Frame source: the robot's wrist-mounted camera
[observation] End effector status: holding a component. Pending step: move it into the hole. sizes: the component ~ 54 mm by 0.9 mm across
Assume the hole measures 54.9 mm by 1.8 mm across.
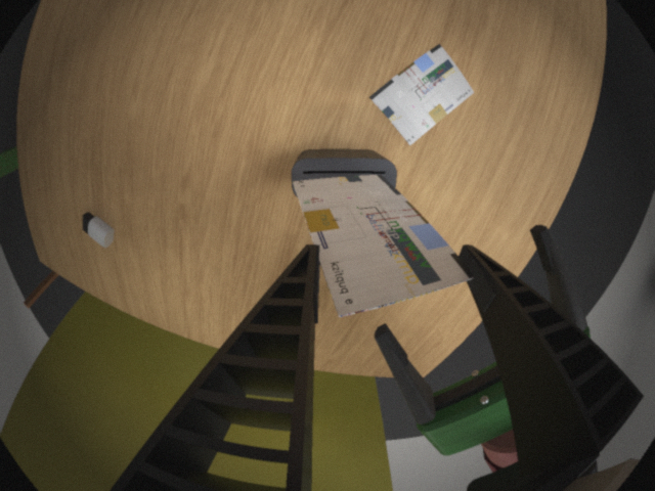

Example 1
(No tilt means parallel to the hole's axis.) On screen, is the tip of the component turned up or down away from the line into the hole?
up
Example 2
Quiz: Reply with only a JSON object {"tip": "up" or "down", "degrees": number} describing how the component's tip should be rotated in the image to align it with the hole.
{"tip": "down", "degrees": 10.6}
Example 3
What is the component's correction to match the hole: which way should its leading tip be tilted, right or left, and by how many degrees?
Right, 13.3 degrees
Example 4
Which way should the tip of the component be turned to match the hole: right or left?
Right
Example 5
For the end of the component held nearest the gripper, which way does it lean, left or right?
right
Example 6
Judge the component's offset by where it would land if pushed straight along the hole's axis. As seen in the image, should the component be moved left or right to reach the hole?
Right
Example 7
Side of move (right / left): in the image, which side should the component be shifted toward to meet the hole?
Right
